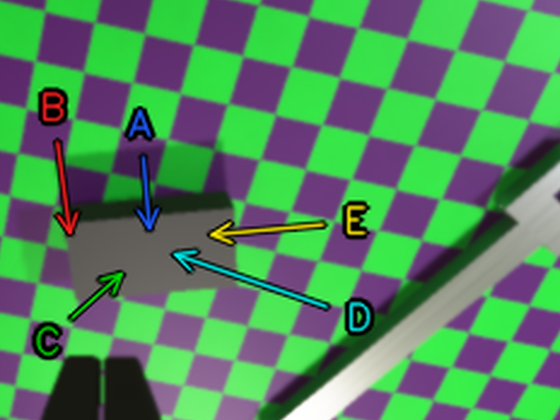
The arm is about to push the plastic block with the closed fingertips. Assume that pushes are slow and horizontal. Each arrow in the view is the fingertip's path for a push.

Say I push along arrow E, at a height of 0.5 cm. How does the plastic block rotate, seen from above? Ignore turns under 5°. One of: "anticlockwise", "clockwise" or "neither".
neither
